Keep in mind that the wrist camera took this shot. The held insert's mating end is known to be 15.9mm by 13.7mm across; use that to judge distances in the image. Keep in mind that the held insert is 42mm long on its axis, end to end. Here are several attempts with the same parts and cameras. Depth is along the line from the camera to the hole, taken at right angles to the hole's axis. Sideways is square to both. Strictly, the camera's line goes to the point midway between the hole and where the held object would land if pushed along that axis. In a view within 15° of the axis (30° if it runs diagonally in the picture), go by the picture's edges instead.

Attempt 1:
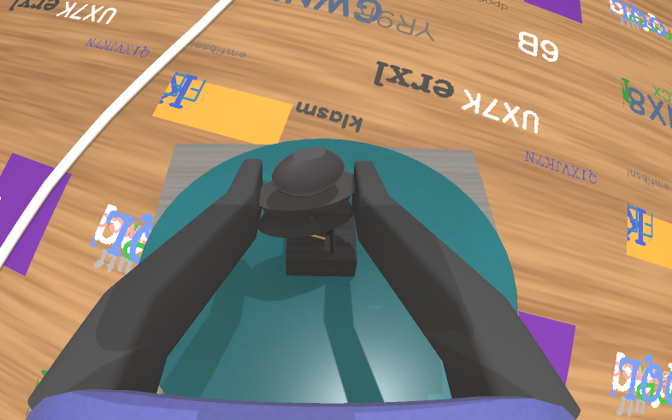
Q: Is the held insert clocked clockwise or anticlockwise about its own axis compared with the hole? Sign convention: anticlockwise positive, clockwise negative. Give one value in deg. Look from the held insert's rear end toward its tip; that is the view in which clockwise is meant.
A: +14
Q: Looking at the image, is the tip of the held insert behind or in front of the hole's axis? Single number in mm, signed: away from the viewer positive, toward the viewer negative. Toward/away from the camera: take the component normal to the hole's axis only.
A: -3.2
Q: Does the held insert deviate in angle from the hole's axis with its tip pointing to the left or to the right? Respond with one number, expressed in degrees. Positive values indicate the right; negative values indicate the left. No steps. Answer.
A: -1
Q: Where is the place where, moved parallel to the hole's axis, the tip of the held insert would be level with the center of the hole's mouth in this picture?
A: [305, 241]

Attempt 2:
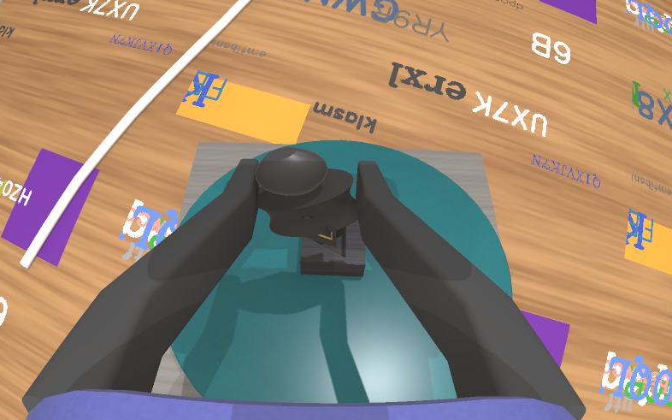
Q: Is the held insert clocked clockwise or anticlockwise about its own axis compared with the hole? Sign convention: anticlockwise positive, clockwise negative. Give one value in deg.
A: +2
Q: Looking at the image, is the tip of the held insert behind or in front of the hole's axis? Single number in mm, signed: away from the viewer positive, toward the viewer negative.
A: -10.5
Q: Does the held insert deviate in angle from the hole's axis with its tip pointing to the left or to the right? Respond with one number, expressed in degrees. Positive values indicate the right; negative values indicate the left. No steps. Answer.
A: +18
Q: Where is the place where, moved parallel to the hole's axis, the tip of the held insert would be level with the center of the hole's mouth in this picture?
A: [322, 261]

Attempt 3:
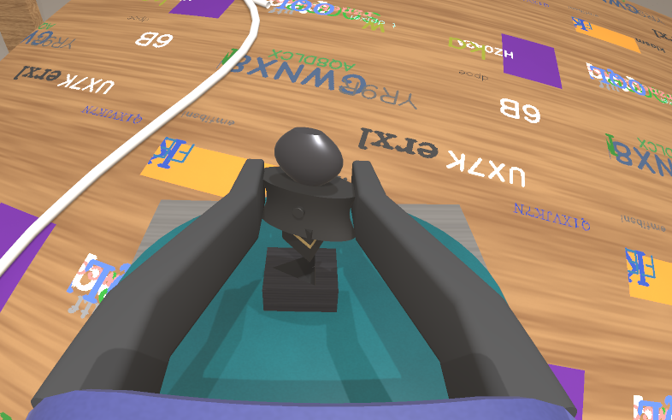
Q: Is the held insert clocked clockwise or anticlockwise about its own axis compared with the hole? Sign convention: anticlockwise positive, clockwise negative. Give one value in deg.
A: -23
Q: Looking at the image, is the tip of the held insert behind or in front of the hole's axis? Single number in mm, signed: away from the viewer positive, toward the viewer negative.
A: +0.1
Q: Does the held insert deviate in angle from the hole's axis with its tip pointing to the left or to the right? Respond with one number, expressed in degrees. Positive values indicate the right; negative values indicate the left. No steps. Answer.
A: 0
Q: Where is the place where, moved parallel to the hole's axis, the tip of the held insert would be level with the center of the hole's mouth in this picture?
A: [306, 268]

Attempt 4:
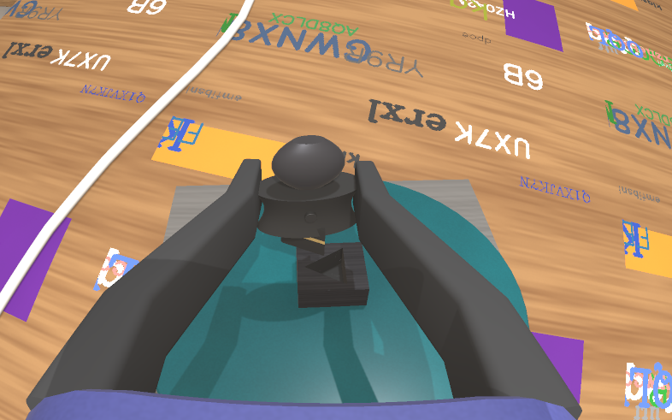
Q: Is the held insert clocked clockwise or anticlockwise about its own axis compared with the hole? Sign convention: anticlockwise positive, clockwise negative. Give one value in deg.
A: +5
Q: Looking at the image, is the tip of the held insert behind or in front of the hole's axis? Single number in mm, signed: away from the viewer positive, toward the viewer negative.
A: -1.2
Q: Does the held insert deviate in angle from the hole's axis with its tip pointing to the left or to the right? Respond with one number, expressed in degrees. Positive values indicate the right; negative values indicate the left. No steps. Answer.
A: 0
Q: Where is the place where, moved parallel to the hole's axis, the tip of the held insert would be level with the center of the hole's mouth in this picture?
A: [307, 267]

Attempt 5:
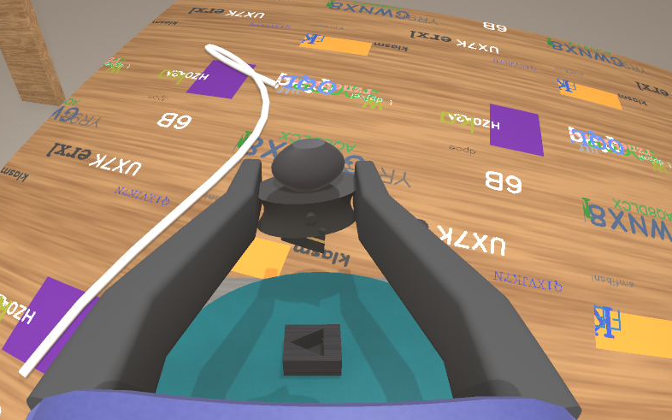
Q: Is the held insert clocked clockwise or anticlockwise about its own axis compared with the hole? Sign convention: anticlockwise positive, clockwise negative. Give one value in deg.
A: +9
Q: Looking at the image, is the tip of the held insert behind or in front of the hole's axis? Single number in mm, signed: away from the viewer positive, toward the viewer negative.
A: -10.0
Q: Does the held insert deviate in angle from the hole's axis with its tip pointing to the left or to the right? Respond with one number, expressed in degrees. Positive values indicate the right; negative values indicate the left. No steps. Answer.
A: -1
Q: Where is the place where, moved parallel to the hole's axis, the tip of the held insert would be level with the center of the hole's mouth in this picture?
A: [309, 358]

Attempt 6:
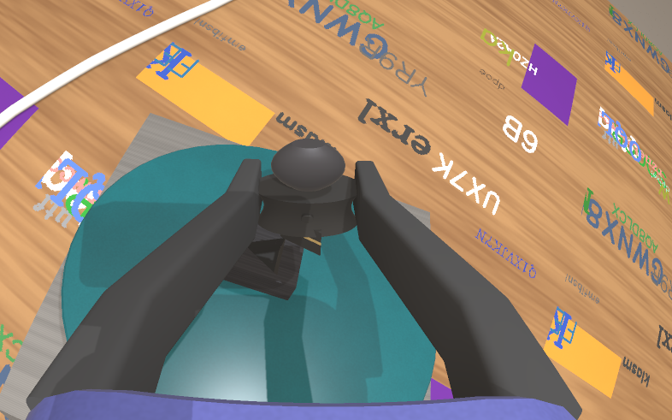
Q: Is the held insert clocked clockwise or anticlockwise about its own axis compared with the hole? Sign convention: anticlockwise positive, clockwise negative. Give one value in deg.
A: +8
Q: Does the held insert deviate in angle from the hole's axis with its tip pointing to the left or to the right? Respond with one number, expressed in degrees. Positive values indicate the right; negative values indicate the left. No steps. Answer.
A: +18
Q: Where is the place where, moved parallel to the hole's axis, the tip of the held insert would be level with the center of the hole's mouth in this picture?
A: [294, 258]
